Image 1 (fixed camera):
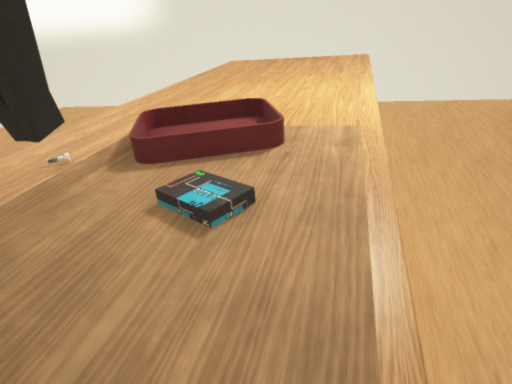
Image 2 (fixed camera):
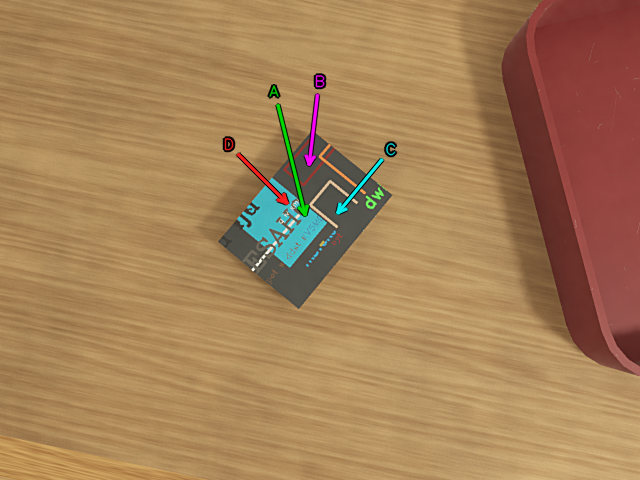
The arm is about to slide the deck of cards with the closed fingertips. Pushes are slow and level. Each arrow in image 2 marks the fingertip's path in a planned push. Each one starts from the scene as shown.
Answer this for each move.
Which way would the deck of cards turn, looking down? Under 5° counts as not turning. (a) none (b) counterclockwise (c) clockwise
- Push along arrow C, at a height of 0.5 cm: c
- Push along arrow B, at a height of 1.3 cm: a
